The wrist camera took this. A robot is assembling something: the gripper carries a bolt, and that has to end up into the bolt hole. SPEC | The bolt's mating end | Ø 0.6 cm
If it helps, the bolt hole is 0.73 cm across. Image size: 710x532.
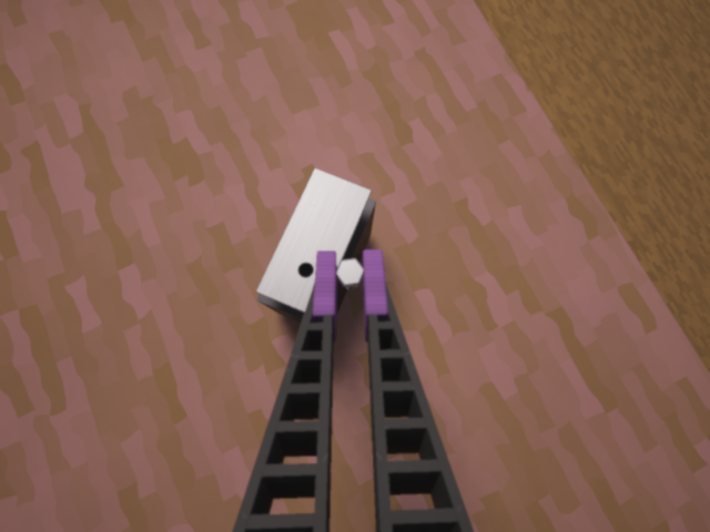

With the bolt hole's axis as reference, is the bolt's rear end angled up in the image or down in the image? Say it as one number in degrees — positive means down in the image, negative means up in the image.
2

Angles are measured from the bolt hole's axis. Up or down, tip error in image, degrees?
Up 2°

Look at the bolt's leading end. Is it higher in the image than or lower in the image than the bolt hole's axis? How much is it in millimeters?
lower, 7.3 mm

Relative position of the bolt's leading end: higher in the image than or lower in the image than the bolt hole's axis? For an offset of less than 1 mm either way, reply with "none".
lower
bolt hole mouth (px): (305, 269)
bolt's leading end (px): (350, 283)
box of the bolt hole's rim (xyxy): [297, 261, 314, 278]
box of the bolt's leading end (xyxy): [344, 276, 357, 290]
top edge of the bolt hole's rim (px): (306, 261)
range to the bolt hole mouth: 18.2 cm
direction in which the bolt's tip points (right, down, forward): [-0.02, 0.19, 0.98]
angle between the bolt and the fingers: 57 degrees

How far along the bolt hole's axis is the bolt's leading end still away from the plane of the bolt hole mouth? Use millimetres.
Can't tell exactly from nearly end-on: roughly 0 to 18 mm. A look from the side would help.
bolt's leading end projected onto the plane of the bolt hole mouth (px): (350, 286)
